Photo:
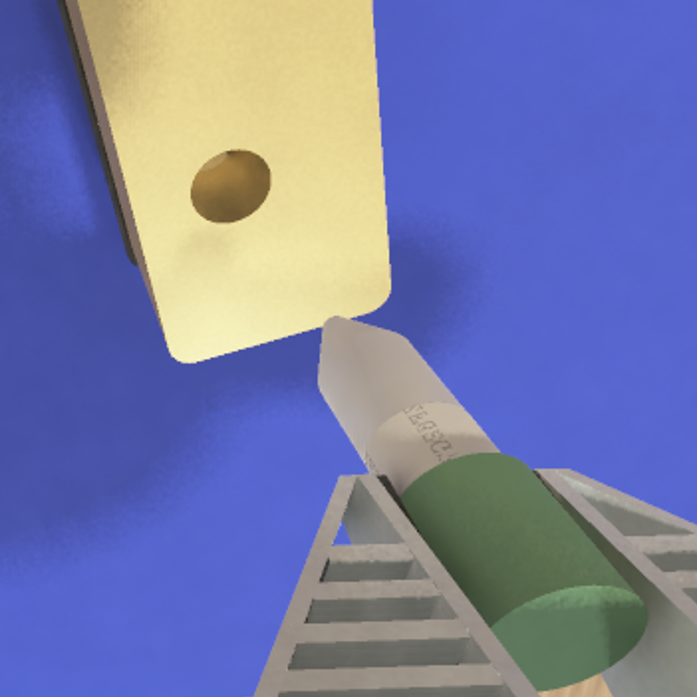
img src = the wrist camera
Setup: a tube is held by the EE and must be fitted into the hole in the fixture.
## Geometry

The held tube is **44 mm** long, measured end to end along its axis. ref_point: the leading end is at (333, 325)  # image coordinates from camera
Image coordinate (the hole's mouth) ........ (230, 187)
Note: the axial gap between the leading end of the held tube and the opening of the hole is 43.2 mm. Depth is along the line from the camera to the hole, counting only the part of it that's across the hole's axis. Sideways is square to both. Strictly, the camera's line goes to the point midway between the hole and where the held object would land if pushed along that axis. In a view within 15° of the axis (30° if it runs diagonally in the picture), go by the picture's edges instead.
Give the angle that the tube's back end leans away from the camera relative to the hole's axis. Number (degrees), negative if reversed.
-1.6
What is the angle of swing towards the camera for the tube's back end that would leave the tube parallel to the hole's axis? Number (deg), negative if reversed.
-1.6
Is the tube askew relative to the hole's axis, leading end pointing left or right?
Left
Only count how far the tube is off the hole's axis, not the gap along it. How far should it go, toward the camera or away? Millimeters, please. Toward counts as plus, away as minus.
-2.9 mm
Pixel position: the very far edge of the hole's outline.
(248, 216)
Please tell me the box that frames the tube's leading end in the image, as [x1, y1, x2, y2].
[322, 315, 345, 334]
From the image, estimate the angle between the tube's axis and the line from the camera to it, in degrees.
39.4
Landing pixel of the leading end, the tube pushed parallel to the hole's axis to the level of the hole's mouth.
(233, 166)
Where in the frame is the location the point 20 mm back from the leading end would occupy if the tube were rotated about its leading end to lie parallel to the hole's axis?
(408, 442)
